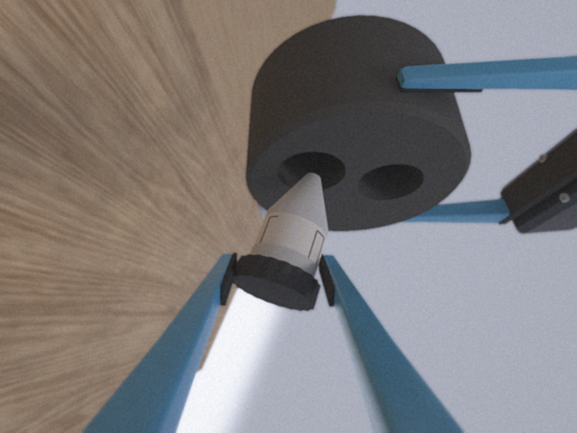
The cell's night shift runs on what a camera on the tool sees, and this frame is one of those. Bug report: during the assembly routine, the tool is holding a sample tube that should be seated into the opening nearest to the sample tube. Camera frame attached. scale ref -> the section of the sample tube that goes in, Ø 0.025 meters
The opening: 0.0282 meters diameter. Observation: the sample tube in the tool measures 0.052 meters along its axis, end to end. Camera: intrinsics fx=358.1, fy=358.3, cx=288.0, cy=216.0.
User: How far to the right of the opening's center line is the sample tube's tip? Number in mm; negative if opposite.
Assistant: 0.7
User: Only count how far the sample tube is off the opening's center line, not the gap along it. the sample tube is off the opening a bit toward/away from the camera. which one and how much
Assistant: away, 1.4 mm
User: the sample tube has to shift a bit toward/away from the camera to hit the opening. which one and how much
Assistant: toward, 1.4 mm
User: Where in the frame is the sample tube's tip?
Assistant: [313, 177]
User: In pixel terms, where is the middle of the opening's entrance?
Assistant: [311, 173]
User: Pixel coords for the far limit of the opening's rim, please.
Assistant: [312, 191]
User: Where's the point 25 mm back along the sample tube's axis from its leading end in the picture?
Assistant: [294, 229]
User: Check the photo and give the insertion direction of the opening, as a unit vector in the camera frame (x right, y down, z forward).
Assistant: [0.00, -0.88, 0.47]
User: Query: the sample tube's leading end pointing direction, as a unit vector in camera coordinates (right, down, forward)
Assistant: [0.31, -0.84, 0.44]
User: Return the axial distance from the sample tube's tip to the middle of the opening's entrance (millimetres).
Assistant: 1.4
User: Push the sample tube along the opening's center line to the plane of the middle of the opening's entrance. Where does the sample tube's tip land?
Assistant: [313, 174]
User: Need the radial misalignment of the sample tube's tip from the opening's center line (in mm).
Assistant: 1.5
